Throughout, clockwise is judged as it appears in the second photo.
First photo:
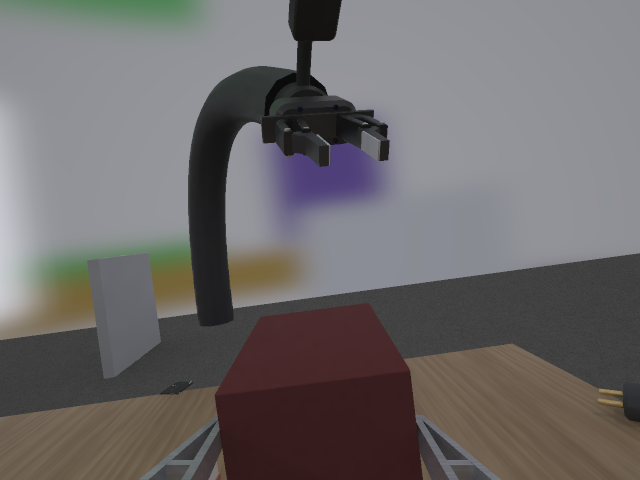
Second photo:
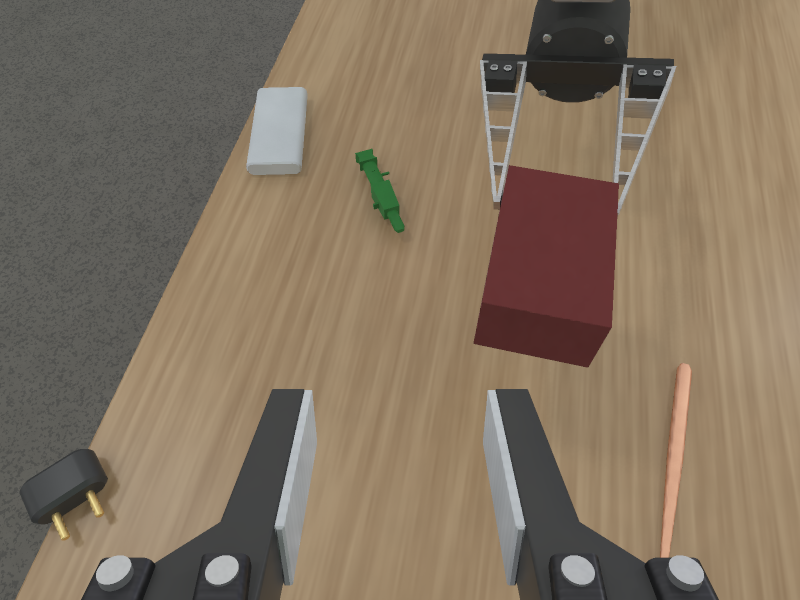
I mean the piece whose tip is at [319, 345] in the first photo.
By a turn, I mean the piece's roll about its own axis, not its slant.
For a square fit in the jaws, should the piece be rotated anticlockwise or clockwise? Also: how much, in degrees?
7.3° anticlockwise
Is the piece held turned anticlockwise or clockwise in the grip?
Clockwise
